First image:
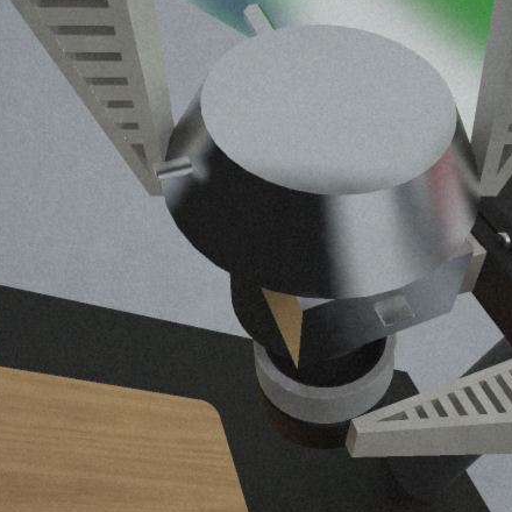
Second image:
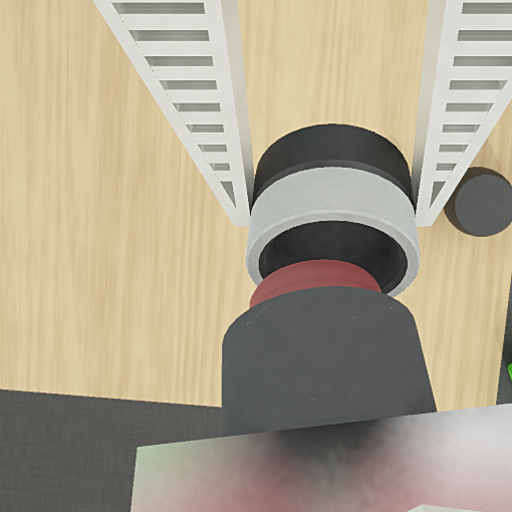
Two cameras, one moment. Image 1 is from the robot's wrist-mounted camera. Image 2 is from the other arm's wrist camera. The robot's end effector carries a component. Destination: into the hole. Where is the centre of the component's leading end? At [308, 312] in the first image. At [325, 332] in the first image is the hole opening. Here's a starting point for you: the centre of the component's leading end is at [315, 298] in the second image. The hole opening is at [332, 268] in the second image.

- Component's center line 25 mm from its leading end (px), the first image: [315, 244]
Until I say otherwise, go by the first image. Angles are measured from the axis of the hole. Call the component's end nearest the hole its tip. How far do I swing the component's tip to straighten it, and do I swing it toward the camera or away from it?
5°, toward the camera
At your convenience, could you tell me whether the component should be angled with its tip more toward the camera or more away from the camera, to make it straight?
Toward
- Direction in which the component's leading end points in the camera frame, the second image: [-0.11, -0.73, 0.67]
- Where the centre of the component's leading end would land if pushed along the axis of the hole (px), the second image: [315, 276]
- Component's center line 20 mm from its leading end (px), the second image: [327, 400]
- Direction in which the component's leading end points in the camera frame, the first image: [-0.09, 0.68, 0.73]
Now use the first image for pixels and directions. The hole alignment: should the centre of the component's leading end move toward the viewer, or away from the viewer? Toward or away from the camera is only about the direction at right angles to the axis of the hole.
Toward
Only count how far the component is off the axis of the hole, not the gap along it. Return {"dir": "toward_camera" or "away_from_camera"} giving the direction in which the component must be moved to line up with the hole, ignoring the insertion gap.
{"dir": "toward_camera"}
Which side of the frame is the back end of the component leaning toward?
Right
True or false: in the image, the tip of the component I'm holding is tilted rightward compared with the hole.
False
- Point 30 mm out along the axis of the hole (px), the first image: [325, 241]
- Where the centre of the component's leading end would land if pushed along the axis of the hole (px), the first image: [308, 325]
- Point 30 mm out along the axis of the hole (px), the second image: [333, 427]
